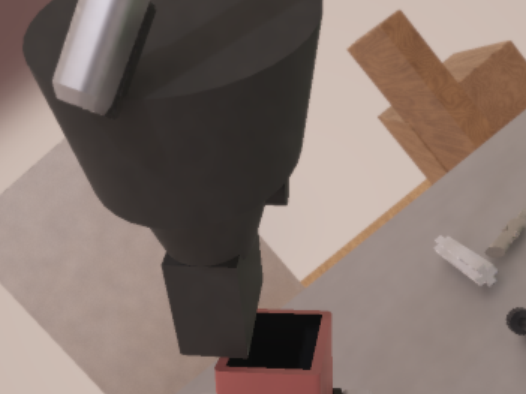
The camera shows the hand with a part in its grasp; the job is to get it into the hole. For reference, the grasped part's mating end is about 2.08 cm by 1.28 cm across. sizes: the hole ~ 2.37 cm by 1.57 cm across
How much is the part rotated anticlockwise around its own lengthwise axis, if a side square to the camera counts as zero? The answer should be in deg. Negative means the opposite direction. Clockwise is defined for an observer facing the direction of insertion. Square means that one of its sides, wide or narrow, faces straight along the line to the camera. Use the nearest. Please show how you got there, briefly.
Across its tip, its midline runs from (194, 316) to (254, 319)
Square to the camera, that would run from (193, 323) to (254, 313)
So it's rolled about 17° clockwise
Answer: -17
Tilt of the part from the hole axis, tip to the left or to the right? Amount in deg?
Right, 3 deg
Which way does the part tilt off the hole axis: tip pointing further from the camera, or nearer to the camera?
Further
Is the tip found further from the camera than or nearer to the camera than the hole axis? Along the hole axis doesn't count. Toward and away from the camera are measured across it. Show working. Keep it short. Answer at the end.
Tip at (224, 318), hole at (277, 338)
Gap along the axis ≈ 3.9 mm
Pushed straight in, it lands at (225, 336)
Its miss has a component of 5.5 px further from the camera
Scale that way ≈ 2.27 px/mm
Offset = 5.5 / 2.27 = 2.4 mm
Answer: Further
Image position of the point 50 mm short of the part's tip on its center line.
(190, 93)
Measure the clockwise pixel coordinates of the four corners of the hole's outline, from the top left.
(249, 312), (322, 314), (310, 369), (225, 366)
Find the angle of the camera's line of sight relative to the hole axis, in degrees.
63 deg
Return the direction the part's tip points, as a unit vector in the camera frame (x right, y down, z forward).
[0.05, 0.78, 0.62]
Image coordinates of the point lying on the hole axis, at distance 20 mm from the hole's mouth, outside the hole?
(273, 242)
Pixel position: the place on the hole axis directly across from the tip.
(276, 320)
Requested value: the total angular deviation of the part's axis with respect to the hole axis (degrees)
21 deg
